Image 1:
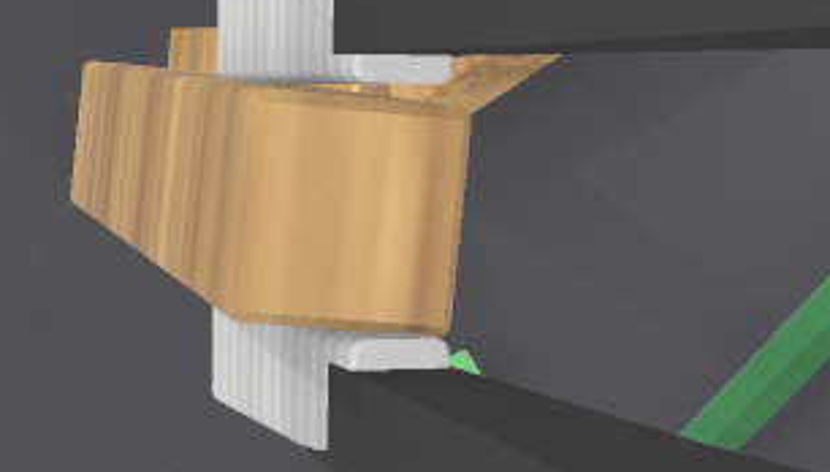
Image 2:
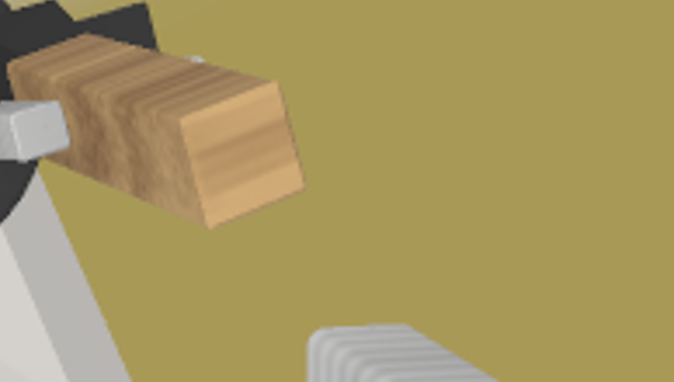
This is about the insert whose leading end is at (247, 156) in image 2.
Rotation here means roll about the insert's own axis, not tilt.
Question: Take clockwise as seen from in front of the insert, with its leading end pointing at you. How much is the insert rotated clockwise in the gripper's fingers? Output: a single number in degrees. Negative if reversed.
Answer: -4
